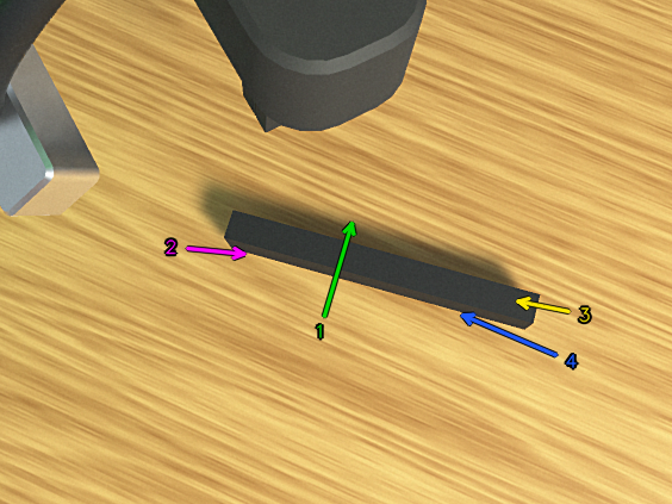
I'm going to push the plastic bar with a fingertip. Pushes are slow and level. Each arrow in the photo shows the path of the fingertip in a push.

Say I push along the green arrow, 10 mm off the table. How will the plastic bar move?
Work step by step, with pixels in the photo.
The push goes from (324, 316) to (351, 223).
In the photo, it goes mostly up.
The center of mass is at (380, 270).
The push's line passes left of the center of mass.
Pushing up, left of the center of mass, turns it clockwise.
Answer: It slides, and turns clockwise by about 25° (seen from above).
